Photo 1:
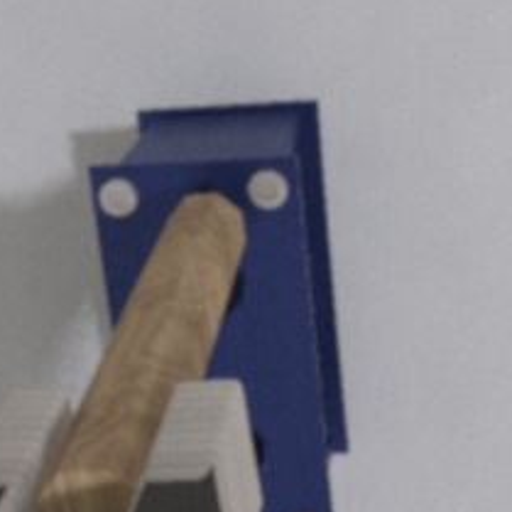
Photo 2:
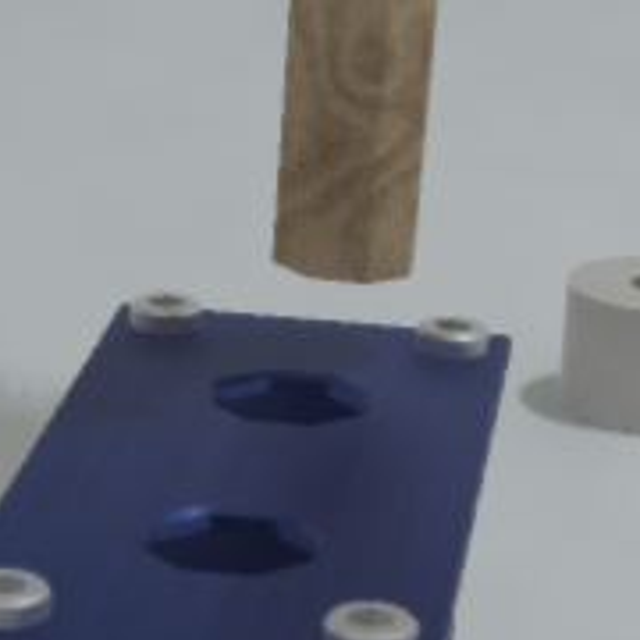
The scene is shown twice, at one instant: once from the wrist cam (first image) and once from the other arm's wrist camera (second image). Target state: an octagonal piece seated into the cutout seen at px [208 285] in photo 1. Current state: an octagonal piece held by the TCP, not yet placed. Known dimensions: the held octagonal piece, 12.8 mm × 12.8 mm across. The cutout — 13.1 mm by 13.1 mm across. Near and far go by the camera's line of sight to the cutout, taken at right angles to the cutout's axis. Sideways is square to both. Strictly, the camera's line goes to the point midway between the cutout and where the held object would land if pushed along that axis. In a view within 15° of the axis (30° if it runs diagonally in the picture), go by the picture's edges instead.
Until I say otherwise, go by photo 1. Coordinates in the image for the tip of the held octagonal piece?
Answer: (207, 229)

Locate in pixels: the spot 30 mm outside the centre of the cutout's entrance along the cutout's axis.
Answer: (178, 354)

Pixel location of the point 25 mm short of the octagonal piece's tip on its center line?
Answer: (185, 282)

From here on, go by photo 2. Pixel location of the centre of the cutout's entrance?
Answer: (289, 397)

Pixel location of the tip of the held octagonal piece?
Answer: (343, 261)

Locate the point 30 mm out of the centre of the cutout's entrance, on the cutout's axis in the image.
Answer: (302, 57)

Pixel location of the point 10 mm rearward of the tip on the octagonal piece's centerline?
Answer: (352, 153)

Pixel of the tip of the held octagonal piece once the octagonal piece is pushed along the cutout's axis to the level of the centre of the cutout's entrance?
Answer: (339, 352)

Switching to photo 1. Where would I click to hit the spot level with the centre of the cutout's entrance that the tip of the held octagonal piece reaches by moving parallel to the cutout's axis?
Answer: (215, 213)

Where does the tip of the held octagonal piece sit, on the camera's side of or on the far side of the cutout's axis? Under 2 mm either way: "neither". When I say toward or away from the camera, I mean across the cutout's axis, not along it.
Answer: Camera's side

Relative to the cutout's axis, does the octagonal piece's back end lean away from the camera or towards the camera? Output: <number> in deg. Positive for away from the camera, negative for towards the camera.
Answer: -1

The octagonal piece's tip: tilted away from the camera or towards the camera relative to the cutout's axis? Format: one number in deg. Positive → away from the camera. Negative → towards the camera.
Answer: 1

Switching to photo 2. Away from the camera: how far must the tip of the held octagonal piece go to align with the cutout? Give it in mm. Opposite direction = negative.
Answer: -13

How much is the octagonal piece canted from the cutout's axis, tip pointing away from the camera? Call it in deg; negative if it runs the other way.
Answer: 0
